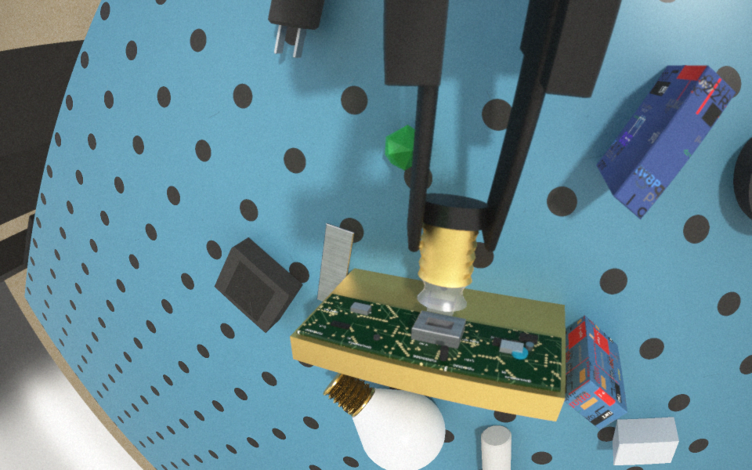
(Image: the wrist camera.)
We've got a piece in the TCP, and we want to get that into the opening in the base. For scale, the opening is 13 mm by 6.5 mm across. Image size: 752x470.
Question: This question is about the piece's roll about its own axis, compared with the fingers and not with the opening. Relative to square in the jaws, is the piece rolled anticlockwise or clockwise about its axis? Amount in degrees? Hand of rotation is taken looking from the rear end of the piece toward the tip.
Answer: 20° clockwise
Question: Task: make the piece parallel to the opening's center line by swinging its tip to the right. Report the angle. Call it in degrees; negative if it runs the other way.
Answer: +2
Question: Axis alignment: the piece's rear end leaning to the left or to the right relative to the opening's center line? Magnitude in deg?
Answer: 2° right
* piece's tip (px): (440, 310)
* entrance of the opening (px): (439, 323)
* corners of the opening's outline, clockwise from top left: (428, 317), (454, 322), (451, 329), (424, 324)
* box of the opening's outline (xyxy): [424, 317, 454, 329]
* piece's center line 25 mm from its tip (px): (446, 262)
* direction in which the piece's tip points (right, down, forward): [-0.03, 0.92, 0.39]
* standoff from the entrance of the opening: 6.6 mm
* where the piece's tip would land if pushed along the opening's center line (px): (439, 322)
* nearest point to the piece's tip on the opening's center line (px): (440, 311)
